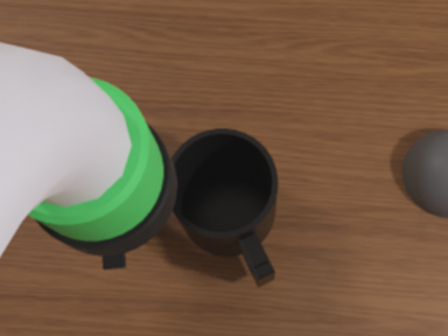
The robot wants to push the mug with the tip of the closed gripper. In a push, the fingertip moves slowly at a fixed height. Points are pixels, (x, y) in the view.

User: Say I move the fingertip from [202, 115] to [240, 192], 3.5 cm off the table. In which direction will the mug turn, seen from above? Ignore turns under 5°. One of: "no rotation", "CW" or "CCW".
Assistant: CW
